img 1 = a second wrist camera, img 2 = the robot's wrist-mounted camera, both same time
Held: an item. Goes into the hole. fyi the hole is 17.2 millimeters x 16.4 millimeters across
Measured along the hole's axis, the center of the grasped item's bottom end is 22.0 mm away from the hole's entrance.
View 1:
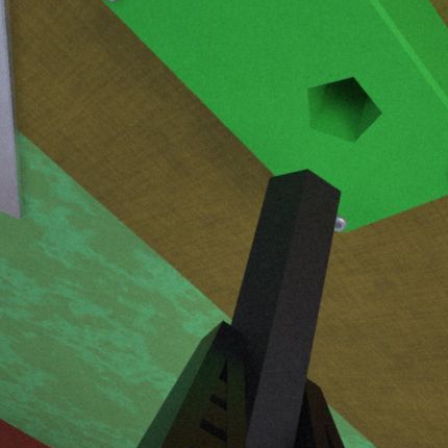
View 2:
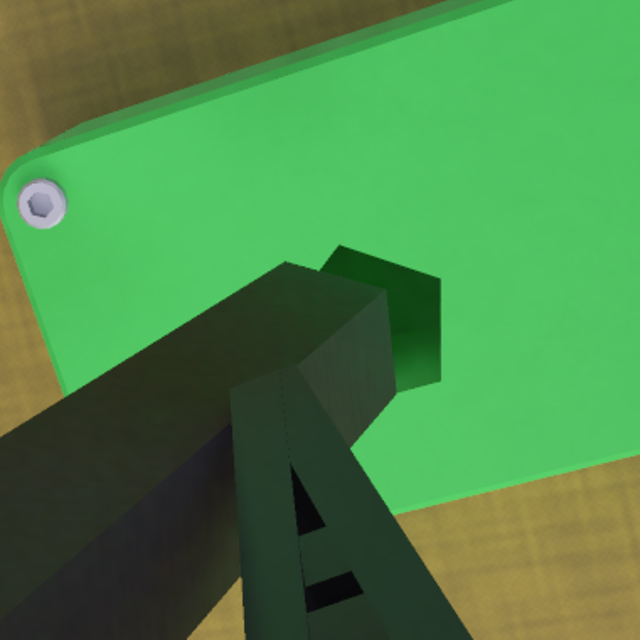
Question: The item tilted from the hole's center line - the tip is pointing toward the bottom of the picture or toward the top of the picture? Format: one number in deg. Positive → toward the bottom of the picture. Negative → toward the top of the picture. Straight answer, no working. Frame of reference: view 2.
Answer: 1

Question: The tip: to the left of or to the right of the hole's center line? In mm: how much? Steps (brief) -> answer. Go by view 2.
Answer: Tip at (320, 343), hole at (367, 327)
Gap along the axis ≈ 22.0 mm
Pushed straight in, it lands at (336, 283)
Its miss has a component of 31.6 px to the left
Scale that way ≈ 9.98 px/mm
Offset = 31.6 / 9.98 = 3.2 mm
=> left, 3.2 mm

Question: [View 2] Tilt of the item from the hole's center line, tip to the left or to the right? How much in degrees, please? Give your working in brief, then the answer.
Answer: Tip at (320, 343)
50 mm back along its center line: (72, 554)
If it were straight, that would be at (250, 599)
The difference has a component of 182.5 px to the left
At about 18.04 px/mm, that's 182.5 / 18.04 = 10.1 mm
Its back end leans asin(10.1 / 50) = 12° that way, so its tip points to the right
=> right, 12°

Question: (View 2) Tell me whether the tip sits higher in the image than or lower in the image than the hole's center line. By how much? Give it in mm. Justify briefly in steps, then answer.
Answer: Tip at (320, 343), hole at (367, 327)
Gap along the axis ≈ 22.0 mm
Pushed straight in, it lands at (336, 283)
Its miss has a component of 42.5 px toward the top of the picture
Scale that way ≈ 9.58 px/mm
Offset = 42.5 / 9.58 = 4.4 mm
=> higher, 4.4 mm

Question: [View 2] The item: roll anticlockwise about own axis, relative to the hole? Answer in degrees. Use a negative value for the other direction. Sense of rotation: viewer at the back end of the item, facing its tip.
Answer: 6
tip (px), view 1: (304, 190)
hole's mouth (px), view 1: (341, 110)
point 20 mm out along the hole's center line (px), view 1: (321, 170)
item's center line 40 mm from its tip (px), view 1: (261, 380)
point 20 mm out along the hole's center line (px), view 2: (357, 388)
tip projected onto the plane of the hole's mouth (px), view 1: (327, 125)
